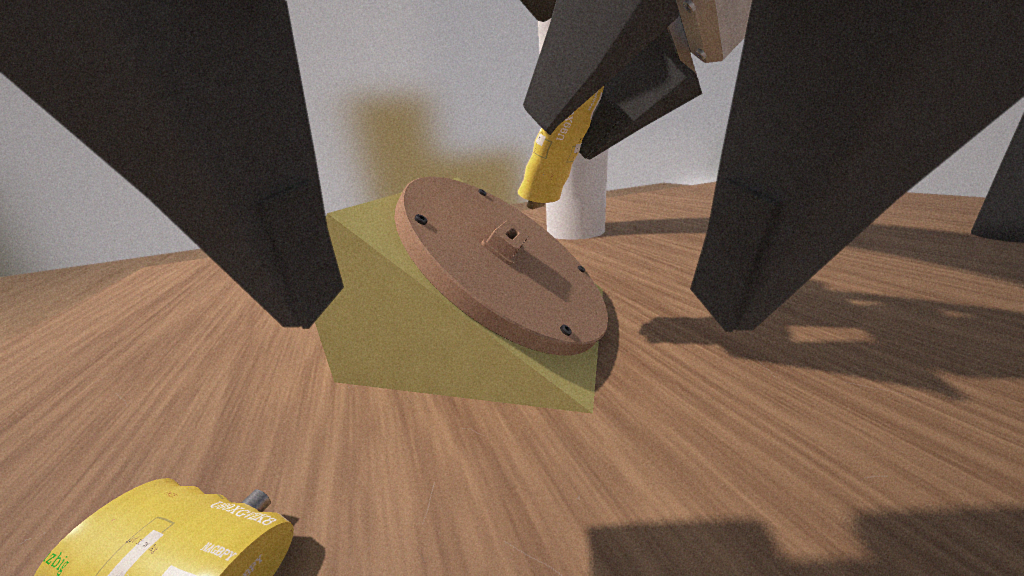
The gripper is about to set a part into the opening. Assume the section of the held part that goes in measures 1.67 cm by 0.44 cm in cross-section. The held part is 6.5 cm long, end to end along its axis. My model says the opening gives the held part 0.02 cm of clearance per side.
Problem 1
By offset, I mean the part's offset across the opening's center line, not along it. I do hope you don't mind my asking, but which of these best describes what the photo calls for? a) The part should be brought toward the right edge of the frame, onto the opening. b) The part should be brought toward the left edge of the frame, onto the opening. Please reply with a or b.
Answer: b

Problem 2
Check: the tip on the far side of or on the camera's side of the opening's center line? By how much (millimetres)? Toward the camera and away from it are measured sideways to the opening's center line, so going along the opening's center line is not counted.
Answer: Far side, 2.6 mm

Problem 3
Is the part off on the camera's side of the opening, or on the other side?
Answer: the other side

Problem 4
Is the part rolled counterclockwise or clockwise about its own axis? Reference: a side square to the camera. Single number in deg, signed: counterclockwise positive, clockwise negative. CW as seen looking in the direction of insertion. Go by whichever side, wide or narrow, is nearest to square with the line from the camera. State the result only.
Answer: -24

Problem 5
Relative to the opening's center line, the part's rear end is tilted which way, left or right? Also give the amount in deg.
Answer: Left, 15°

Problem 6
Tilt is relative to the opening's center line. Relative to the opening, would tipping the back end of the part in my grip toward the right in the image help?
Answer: Yes

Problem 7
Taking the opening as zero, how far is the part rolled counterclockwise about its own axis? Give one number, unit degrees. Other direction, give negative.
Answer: -16

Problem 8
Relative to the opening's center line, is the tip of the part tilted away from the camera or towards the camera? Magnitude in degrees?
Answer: Away, 4°

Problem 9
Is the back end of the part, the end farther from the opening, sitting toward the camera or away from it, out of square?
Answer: Toward the camera
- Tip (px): [535, 206]
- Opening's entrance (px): [512, 233]
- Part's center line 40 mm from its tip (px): [563, 131]
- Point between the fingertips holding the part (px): [558, 136]
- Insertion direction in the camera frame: [-0.55, 0.69, 0.47]
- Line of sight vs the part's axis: 72°
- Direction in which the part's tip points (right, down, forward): [-0.30, 0.78, 0.54]

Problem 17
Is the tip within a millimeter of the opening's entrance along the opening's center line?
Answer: No
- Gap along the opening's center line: 19.9 mm
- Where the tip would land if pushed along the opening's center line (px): [515, 233]
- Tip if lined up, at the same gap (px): [532, 205]
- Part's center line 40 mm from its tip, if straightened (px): [581, 141]
